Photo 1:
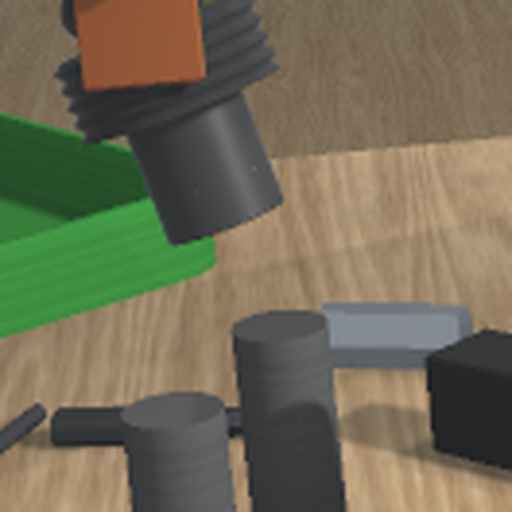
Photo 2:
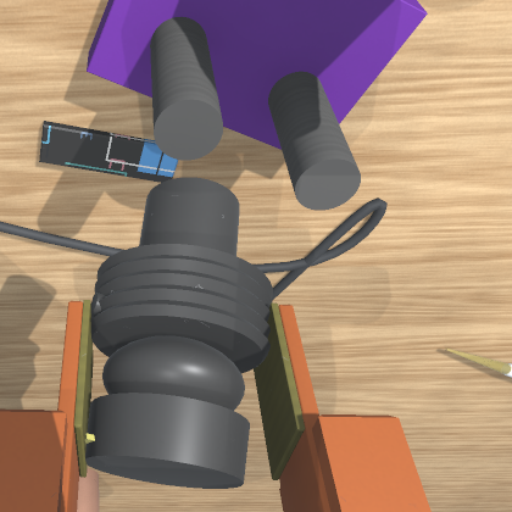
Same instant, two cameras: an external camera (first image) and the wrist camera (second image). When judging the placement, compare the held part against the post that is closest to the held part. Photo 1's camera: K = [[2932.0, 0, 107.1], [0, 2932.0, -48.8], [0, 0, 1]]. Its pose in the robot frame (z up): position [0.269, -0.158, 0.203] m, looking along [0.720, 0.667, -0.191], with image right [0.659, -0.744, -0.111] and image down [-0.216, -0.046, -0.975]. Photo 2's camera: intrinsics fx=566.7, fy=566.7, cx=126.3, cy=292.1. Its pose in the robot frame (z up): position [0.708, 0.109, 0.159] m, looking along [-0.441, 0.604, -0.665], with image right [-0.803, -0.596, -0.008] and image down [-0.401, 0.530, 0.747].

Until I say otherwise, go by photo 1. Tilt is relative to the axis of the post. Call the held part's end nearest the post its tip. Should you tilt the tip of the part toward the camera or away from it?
away
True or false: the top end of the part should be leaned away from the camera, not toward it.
False
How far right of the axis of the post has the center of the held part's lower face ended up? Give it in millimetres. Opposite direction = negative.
-7
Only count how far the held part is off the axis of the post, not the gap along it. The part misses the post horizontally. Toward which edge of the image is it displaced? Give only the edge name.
left
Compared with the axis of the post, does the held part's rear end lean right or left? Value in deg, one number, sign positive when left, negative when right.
15
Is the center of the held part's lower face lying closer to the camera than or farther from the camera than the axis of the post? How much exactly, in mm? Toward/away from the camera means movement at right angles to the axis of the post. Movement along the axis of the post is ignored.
0 mm
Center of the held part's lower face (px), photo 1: (226, 222)
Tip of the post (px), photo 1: (279, 325)
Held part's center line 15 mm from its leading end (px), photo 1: (196, 143)
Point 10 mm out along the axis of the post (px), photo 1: (273, 271)
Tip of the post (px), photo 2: (188, 131)
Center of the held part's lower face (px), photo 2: (192, 205)
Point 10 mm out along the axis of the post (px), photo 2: (191, 154)
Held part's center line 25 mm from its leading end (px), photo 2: (181, 300)
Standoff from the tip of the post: 20 mm
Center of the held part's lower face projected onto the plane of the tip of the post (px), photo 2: (187, 156)
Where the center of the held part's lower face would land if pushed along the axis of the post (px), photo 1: (238, 329)
